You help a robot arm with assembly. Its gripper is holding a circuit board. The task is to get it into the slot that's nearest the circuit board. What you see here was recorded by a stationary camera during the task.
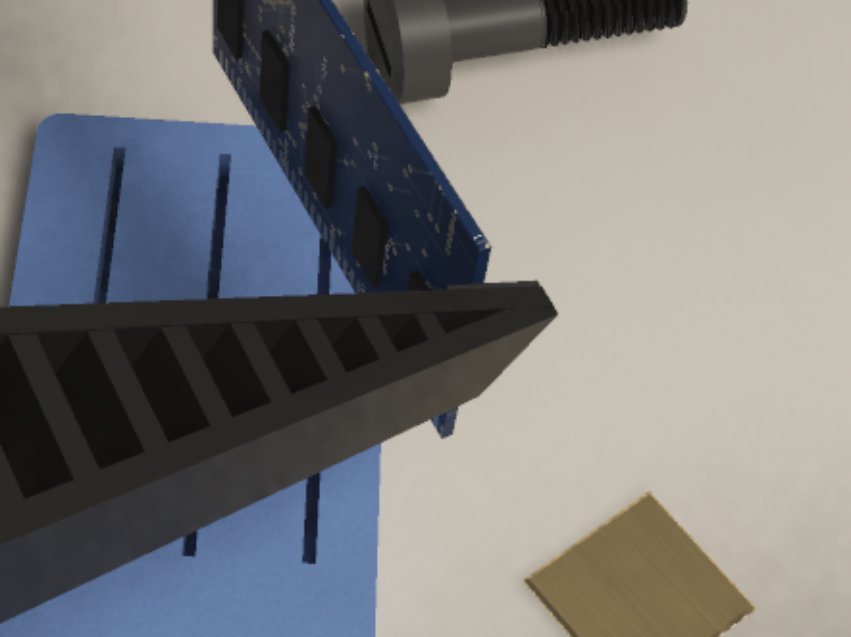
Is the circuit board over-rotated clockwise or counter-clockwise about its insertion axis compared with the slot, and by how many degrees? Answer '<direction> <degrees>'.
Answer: counter-clockwise 29
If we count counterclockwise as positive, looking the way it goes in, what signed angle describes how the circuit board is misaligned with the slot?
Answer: 29°
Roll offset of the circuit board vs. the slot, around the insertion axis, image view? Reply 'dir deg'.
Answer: ccw 29
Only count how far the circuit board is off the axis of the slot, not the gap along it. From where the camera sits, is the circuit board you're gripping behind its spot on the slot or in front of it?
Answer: In front
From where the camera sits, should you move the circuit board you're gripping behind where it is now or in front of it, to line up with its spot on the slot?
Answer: Behind
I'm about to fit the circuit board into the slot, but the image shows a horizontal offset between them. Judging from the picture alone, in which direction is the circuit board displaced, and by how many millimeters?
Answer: Left, 0.8 mm.
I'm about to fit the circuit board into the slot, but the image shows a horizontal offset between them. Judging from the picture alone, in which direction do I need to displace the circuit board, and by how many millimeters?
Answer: Right, 0.8 mm.
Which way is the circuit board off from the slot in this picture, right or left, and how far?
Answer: Left, 0.8 mm
